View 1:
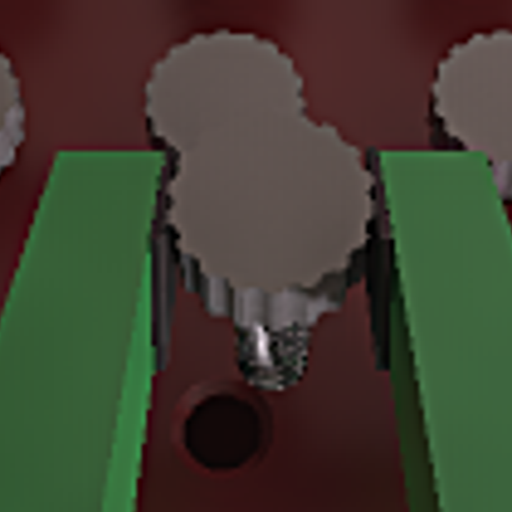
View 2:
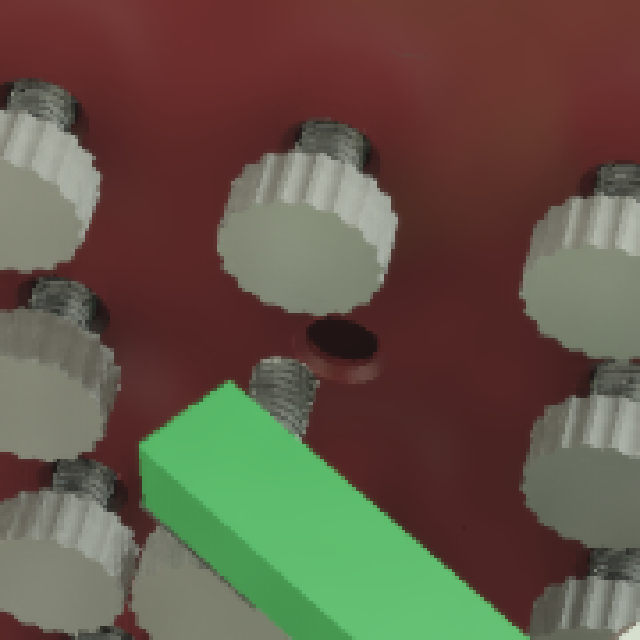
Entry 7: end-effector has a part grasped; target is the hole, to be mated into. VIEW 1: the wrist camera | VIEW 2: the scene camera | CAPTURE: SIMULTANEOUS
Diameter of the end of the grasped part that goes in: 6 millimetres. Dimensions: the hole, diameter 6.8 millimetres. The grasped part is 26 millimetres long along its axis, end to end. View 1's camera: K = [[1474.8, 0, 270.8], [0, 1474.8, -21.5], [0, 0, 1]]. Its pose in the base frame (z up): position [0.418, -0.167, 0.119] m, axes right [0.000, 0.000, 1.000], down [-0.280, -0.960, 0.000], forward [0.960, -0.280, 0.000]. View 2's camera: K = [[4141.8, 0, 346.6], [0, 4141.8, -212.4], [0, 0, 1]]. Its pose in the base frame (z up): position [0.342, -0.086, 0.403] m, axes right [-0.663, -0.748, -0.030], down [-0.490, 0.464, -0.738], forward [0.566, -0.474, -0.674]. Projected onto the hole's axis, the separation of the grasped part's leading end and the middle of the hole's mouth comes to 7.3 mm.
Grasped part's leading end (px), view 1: [272, 358]
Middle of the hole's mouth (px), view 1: [222, 427]
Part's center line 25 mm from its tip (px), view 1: [270, 207]
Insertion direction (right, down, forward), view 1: [0.00, 0.61, 0.79]
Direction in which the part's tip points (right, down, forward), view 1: [0.01, 0.62, 0.78]
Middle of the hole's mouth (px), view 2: [339, 350]
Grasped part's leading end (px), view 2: [286, 376]
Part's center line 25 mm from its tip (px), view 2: [215, 606]
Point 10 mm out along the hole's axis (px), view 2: [315, 436]
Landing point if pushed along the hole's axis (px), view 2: [304, 314]
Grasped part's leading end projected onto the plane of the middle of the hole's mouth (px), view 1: [272, 392]

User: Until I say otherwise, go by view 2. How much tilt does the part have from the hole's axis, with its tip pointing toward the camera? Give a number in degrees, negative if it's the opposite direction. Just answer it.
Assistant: 0

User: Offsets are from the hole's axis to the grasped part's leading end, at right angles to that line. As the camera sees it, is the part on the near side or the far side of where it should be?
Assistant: the near side
